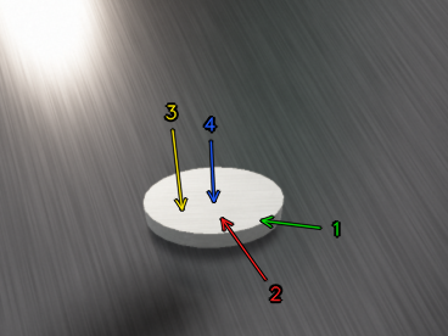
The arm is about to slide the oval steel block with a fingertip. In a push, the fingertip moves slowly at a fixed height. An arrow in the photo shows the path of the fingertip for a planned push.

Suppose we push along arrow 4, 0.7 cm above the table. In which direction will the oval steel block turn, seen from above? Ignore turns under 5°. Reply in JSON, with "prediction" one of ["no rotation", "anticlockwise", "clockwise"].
{"prediction": "no rotation"}
